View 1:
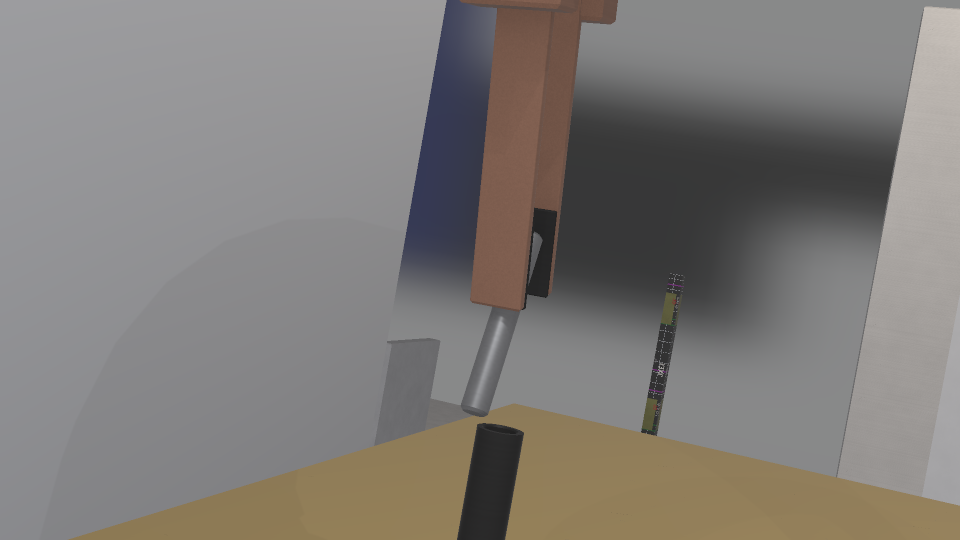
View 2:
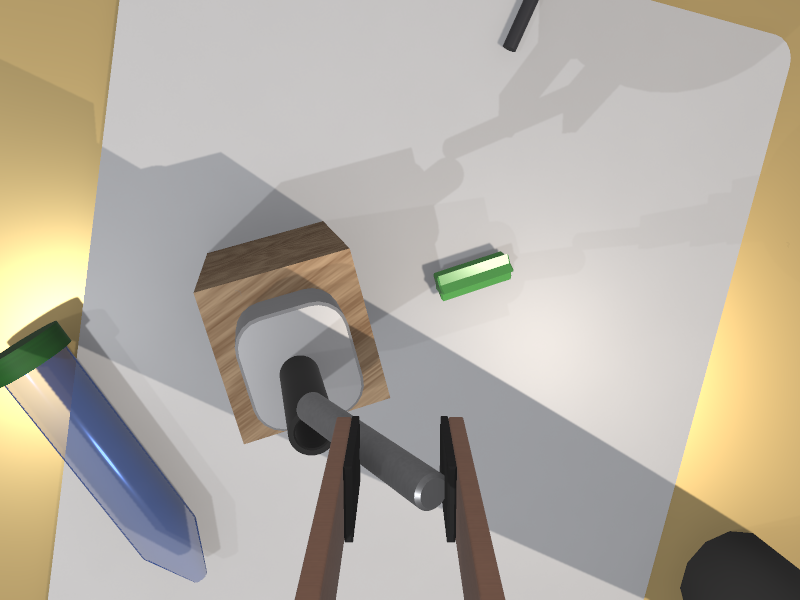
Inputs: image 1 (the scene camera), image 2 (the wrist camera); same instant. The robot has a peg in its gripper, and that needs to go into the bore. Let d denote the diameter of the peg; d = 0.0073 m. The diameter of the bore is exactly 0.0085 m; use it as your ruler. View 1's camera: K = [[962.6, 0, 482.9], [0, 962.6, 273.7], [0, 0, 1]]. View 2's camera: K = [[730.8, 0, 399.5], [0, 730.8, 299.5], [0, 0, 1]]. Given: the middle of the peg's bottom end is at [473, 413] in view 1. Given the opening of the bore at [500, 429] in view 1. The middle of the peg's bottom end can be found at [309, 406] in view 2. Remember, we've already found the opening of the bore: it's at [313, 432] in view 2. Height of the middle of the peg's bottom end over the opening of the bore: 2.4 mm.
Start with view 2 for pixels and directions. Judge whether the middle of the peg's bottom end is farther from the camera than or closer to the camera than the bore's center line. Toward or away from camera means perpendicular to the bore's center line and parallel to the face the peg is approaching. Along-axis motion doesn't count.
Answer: Closer

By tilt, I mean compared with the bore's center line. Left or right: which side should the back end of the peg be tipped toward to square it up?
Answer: Left

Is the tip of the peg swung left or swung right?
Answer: It's swung left.

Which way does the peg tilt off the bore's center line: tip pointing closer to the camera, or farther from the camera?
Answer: Closer
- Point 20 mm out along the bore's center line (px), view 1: [514, 350]
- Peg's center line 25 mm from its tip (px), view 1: [502, 322]
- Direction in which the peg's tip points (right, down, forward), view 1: [-0.30, 0.90, -0.31]
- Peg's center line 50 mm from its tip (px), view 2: [431, 491]
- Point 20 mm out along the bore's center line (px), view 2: [321, 467]
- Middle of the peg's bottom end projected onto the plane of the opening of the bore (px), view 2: [308, 402]
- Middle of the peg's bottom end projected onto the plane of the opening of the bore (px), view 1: [471, 422]

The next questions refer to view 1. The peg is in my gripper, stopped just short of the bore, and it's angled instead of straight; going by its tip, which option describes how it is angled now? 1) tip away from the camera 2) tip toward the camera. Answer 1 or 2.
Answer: 2

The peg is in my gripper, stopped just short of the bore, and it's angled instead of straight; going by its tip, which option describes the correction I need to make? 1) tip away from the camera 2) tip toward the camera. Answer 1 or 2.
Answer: 1
